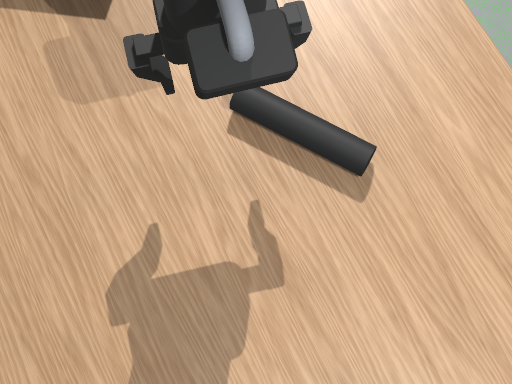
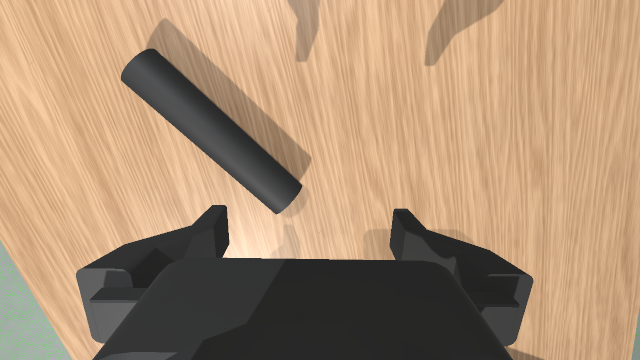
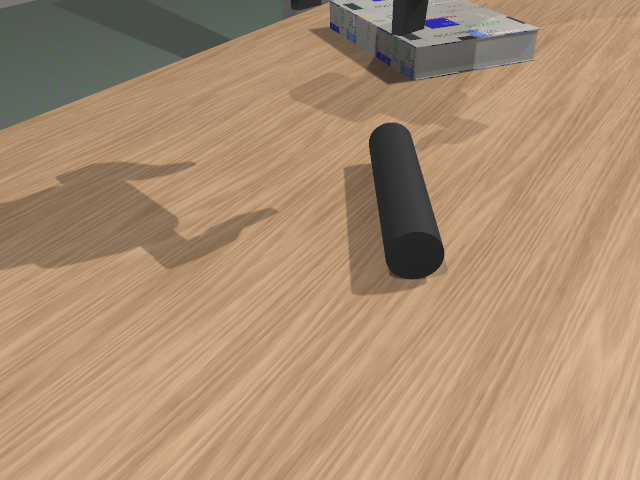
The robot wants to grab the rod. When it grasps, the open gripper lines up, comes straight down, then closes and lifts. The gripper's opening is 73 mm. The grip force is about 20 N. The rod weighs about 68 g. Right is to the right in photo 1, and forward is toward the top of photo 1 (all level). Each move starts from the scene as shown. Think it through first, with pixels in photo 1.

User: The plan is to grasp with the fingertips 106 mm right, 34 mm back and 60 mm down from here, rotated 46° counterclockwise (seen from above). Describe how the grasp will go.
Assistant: Open fingertips: (334, 182) and (376, 110)
Their height above the table: 33 mm
Way in: clear.
Between the pads: nothing. They close 5 mm short of it.
Answer: The fingers miss it, and close on air.

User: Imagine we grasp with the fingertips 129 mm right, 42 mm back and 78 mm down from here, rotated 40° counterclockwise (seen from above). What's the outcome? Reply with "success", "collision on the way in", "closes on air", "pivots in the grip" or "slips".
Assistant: Open fingertips: (356, 198) and (405, 131)
Their height above the table: 14 mm
Way in: clear.
The fingers overlap it by 13 mm from their tips.
They meet a corner or a slope.
That's too steep for friction to hold.
Answer: slips

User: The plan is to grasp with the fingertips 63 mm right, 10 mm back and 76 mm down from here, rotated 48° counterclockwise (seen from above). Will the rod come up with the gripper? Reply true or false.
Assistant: Open fingertips: (280, 163) and (320, 92)
Their height above the table: 16 mm
Way in: clear.
The fingers overlap it by 11 mm from their tips.
Width at the pads: 27 mm
Once gripped, the pads press on it about 15° from head-on.
Weight: about 68 g
Center of mass: (302, 127), 1 mm horizontally from the middle of where it's gripped
The pads can hold that.
Answer: true

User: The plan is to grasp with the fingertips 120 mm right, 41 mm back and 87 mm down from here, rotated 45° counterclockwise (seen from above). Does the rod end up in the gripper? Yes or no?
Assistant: Open fingertips: (347, 202) and (388, 132)
Their height above the table: 5 mm
Way in: clear.
The fingers overlap it by 23 mm from their tips.
Width at the pads: 27 mm
Once gripped, the pads press on it head-on.
Weight: about 68 g
Center of mass: (302, 127), 60 mm horizontally from the middle of where it's gripped
The pads can hold that.
Answer: Yes
